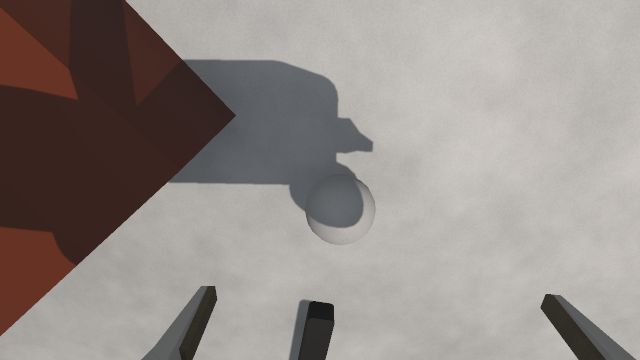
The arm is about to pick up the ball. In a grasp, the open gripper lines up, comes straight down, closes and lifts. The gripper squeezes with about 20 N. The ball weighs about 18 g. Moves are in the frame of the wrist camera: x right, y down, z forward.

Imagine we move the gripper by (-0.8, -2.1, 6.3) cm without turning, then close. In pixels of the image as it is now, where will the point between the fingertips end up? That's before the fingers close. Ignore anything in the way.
(338, 209)

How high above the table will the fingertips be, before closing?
3.4 cm

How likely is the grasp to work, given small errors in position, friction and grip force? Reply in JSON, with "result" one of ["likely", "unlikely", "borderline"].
{"result": "unlikely"}

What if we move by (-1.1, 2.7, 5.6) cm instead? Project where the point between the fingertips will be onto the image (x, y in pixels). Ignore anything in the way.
(333, 310)

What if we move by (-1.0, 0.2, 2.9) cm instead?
(339, 276)
